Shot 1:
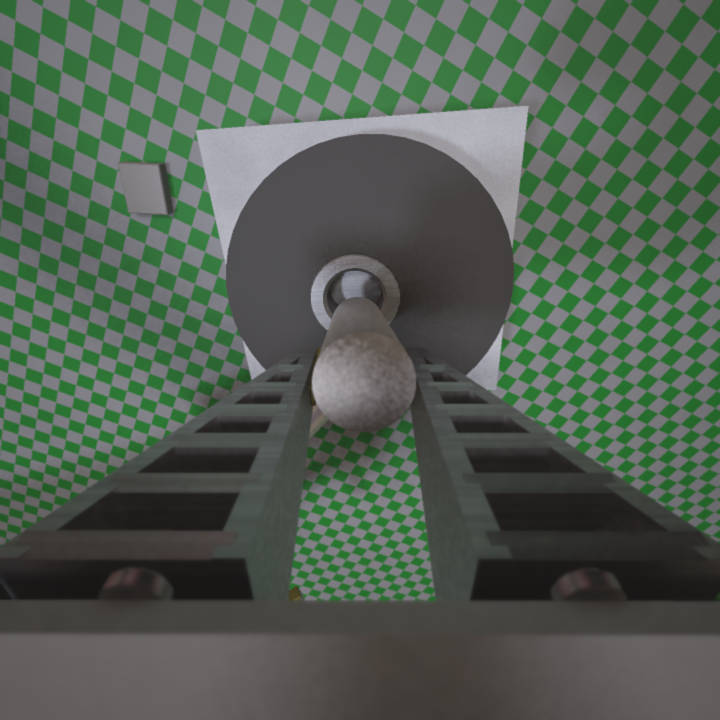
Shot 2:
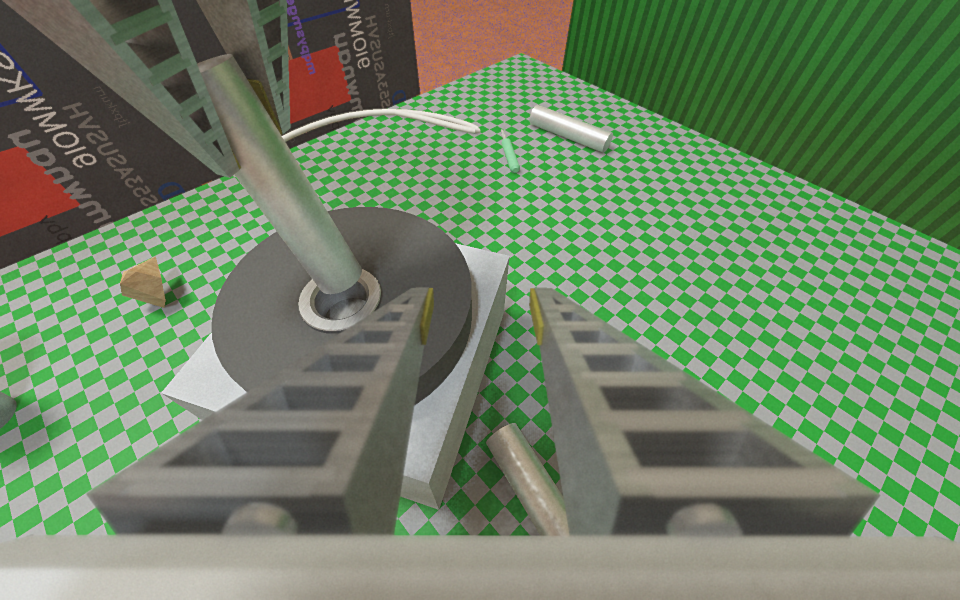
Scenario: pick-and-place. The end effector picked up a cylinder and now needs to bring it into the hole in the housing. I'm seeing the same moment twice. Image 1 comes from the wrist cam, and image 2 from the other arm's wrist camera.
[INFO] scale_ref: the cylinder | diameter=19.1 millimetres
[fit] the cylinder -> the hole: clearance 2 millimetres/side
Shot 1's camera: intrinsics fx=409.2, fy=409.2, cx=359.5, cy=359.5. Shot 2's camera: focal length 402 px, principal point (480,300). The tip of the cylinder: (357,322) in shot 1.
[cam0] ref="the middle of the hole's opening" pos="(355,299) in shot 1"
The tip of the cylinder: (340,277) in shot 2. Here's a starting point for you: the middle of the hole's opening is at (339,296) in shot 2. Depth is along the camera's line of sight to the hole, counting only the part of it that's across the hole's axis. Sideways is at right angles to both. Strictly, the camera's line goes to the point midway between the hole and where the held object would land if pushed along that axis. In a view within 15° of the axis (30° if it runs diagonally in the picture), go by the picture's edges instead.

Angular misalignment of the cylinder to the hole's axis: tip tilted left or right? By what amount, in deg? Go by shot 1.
Left, 1°
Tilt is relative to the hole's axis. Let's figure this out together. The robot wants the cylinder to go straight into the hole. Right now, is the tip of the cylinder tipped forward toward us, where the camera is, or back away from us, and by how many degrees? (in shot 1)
Back away from us, 16 degrees.
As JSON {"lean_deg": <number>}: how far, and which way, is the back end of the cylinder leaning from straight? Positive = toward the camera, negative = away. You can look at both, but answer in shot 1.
{"lean_deg": 16}
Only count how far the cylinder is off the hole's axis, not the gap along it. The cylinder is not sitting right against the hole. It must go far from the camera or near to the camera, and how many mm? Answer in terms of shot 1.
Near to the camera, by 3.9 mm.
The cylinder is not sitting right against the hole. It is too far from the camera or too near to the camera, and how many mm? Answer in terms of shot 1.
Too far from the camera, by 3.9 mm.
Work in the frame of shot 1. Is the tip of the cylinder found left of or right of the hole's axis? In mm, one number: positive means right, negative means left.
1.3
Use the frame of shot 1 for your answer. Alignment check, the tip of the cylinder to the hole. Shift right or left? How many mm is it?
Left, 1.3 mm
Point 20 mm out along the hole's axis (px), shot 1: (354,319)
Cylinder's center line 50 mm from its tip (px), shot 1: (360,348)
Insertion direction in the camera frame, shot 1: [0.00, -0.48, 0.88]
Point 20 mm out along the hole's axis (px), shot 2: (326,266)
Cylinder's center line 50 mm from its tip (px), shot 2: (269,171)
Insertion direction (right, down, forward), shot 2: [-0.01, 0.60, 0.80]
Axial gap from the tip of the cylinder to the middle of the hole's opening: 13.4 mm
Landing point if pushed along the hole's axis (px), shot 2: (348,296)
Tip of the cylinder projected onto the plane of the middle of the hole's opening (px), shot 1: (357,309)
